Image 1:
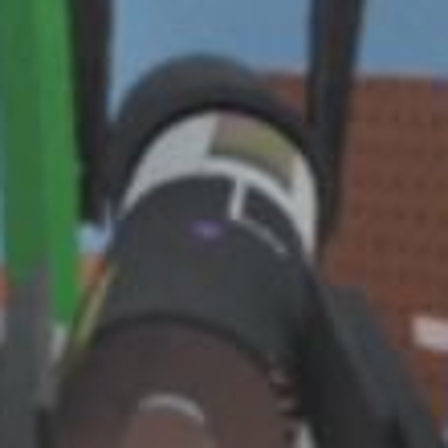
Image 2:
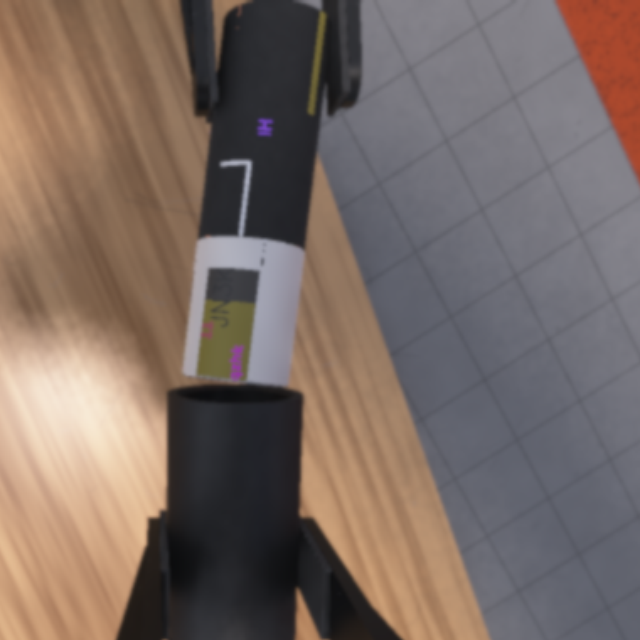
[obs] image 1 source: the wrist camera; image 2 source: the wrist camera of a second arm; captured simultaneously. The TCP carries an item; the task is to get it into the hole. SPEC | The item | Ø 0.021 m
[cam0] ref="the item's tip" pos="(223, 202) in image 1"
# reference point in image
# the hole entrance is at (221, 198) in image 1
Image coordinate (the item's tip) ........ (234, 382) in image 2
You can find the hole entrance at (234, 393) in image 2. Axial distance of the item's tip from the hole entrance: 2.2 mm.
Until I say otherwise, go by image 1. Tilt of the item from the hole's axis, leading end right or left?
right
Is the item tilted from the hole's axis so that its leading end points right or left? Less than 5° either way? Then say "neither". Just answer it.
right
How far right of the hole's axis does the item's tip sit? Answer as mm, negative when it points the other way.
0
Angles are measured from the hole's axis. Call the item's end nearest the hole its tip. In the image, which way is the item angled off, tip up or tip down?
Tip up
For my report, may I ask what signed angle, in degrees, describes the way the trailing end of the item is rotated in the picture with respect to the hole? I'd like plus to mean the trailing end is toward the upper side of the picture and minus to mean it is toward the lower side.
-7°
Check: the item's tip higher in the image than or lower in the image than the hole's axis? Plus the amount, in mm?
0 mm
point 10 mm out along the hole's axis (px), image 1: (226, 211)
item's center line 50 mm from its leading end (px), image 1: (187, 351)
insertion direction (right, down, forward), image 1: [0.04, -0.02, 1.00]
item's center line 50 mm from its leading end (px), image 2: (265, 127)
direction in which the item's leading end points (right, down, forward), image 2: [-0.12, 0.99, 0.04]
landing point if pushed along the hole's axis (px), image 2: (234, 393)
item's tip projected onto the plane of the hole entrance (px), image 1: (222, 199)
